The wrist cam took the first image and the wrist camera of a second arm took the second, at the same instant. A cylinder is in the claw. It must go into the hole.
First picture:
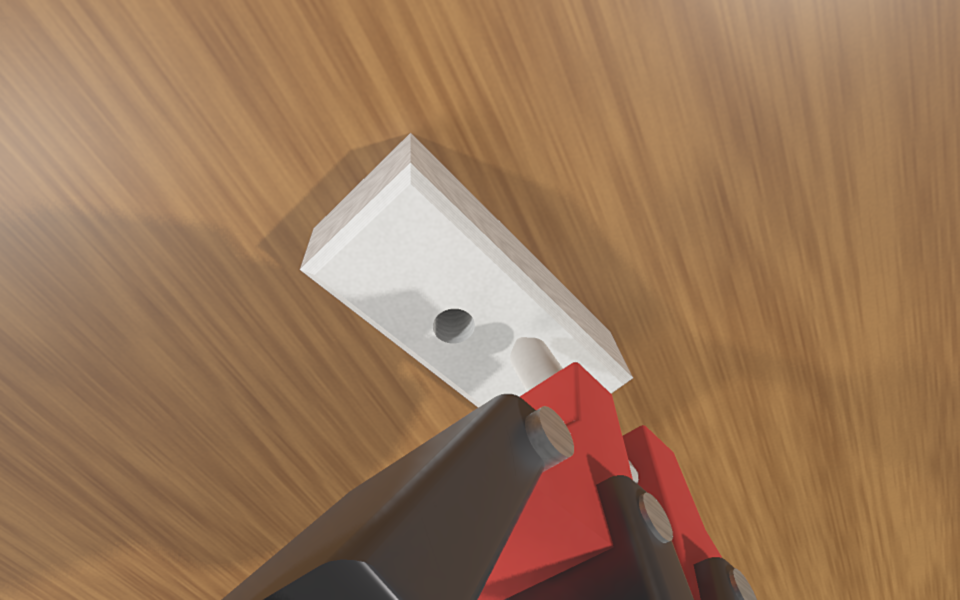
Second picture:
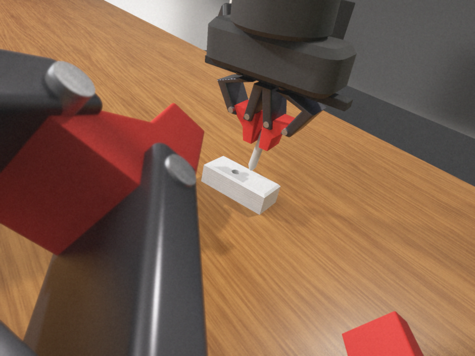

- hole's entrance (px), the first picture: (453, 326)
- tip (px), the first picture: (521, 343)
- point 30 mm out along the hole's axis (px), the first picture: (467, 453)
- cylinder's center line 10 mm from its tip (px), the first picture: (541, 374)
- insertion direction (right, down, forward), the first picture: [-0.10, -0.52, 0.85]
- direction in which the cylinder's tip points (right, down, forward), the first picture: [-0.25, -0.42, 0.87]
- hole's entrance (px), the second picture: (235, 171)
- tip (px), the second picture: (250, 169)
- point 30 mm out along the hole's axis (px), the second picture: (243, 138)
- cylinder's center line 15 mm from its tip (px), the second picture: (256, 153)
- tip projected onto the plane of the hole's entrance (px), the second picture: (249, 173)
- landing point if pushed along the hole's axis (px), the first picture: (518, 331)

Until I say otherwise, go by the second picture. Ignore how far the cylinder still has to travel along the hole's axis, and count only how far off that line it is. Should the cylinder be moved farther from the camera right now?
No

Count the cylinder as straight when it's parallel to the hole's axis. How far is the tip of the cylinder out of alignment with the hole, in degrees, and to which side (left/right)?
6.6 degrees, left

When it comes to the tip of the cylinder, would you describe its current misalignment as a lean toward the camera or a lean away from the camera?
Toward
